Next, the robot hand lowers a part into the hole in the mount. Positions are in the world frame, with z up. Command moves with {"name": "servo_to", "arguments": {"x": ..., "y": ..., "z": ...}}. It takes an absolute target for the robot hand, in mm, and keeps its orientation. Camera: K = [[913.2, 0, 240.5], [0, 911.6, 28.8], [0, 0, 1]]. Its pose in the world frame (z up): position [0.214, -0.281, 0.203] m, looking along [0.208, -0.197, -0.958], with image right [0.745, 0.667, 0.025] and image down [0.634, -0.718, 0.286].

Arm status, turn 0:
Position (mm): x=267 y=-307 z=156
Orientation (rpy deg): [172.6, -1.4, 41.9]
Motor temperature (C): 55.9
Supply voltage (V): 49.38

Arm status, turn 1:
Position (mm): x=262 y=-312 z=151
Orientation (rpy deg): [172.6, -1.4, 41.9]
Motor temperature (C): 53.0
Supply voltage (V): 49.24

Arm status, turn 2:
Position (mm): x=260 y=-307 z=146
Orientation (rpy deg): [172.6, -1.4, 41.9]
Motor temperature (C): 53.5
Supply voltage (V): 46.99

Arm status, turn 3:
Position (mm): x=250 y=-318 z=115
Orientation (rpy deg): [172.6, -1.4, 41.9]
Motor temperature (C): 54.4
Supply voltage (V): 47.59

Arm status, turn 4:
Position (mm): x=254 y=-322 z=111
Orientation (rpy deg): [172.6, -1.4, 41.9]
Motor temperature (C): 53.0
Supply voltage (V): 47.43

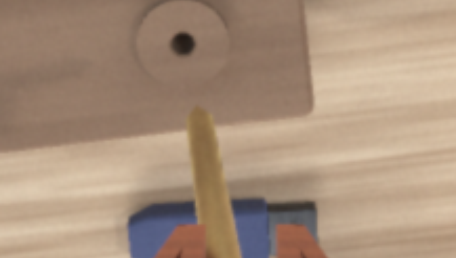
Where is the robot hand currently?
x=254 y=-322 z=111

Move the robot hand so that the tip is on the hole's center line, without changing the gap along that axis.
{"name": "servo_to", "arguments": {"x": 251, "y": -324, "z": 111}}

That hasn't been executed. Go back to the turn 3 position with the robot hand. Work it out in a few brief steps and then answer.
Now at x=254 y=-322 z=111
Move by x=-4 y=4 z=4
x: 254 - 4 = 250
y: -322 + 4 = -318
z: 111 + 4 = 115
Final answer: {"name": "servo_to", "arguments": {"x": 250, "y": -318, "z": 115}}
